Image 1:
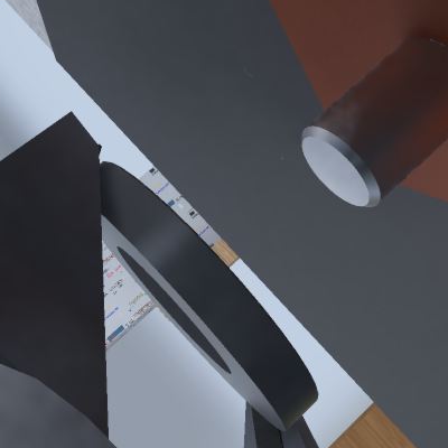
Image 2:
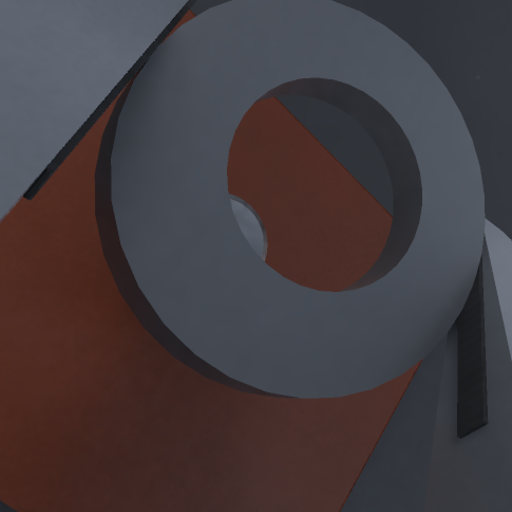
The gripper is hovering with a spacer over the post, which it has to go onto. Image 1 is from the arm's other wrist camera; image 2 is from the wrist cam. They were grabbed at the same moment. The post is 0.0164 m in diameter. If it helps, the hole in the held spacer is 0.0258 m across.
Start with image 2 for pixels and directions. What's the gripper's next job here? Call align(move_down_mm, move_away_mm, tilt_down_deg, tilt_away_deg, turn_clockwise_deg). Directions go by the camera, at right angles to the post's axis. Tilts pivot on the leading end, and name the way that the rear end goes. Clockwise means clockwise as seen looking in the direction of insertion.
align(1.5, -2.0, 0, 0, 0)

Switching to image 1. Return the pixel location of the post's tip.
(334, 172)

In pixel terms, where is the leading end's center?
(205, 280)

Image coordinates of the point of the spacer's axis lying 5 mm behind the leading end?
(181, 302)

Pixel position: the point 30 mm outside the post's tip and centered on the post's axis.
(193, 301)

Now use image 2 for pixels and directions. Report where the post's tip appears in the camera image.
(219, 242)

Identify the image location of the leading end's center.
(308, 192)

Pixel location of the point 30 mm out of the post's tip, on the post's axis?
(314, 203)

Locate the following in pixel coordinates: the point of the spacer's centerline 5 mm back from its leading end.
(328, 183)

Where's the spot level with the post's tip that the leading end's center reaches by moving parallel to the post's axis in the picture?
(227, 228)

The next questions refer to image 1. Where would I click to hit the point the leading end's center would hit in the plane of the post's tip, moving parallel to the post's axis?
(326, 170)

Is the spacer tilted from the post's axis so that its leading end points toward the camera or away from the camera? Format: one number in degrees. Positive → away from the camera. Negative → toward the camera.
0
